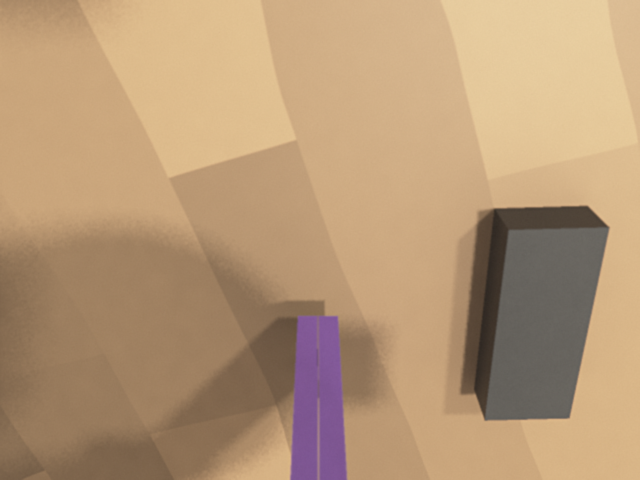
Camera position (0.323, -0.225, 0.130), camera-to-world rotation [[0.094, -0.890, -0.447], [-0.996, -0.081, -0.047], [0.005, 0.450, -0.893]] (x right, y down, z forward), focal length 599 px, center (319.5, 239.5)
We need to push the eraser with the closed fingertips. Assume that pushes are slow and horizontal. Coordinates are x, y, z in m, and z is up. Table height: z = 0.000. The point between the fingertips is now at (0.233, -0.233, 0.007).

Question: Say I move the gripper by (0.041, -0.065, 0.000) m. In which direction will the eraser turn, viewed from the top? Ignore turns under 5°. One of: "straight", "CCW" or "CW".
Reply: CW

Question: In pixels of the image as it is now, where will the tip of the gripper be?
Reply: (621, 217)

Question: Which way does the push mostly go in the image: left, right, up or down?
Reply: right
